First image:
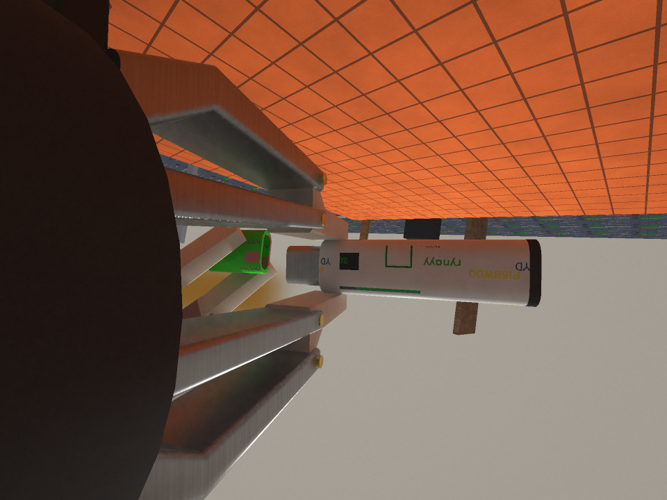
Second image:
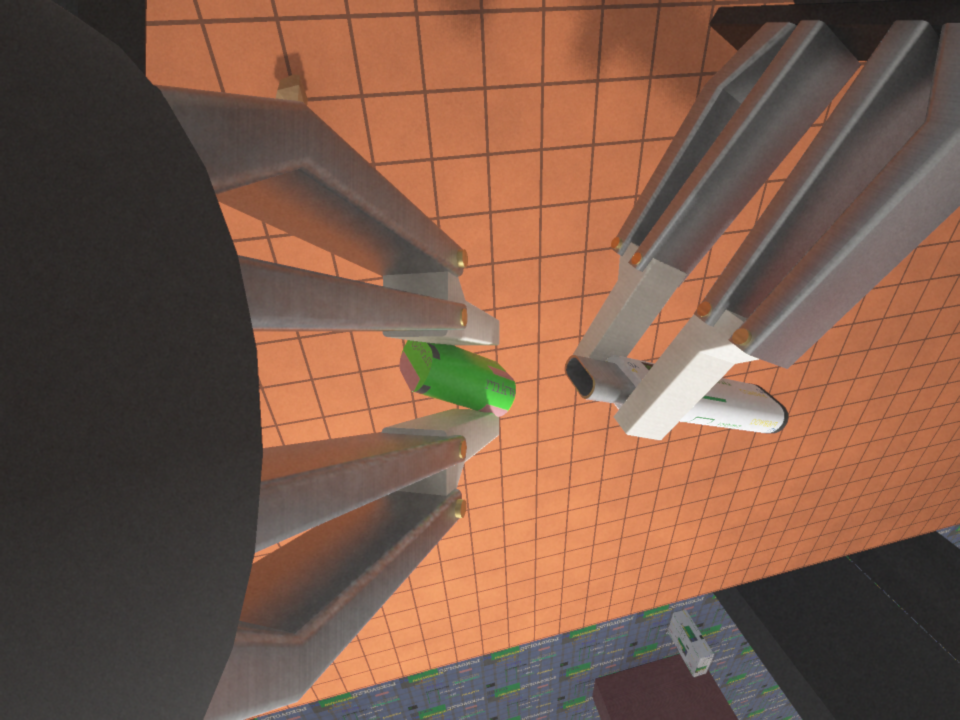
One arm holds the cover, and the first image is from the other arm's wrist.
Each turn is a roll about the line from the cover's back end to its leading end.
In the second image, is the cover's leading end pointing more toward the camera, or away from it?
away
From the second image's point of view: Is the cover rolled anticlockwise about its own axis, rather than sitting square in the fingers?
no
